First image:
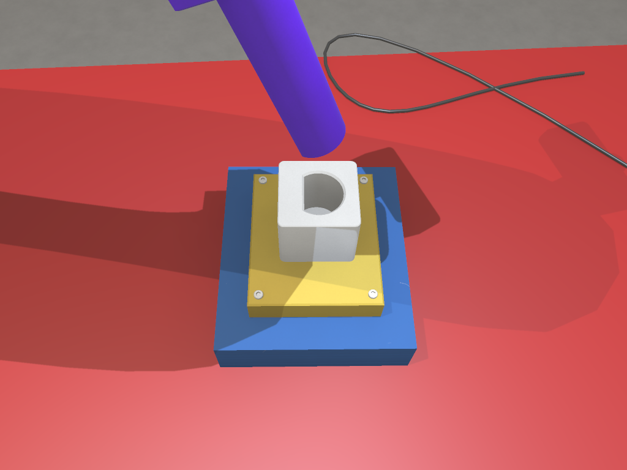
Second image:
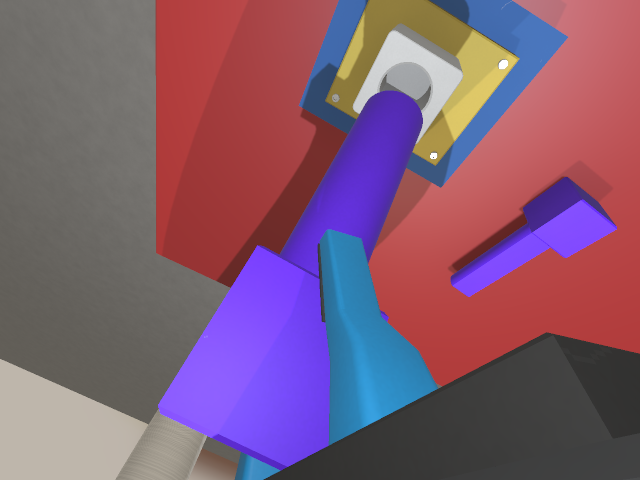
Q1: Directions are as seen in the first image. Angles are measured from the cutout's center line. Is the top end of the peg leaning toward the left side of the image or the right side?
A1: Left side

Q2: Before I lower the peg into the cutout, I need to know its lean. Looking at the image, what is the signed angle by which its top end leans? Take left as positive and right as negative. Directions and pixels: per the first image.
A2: 20°

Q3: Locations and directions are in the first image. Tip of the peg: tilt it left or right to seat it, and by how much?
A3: Left by 20°

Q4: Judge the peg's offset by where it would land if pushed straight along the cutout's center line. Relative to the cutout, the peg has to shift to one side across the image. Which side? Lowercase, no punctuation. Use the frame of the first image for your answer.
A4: right

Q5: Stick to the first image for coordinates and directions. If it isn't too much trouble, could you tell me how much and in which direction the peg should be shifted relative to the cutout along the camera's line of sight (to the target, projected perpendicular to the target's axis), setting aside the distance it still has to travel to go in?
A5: 1.2 mm toward the camera
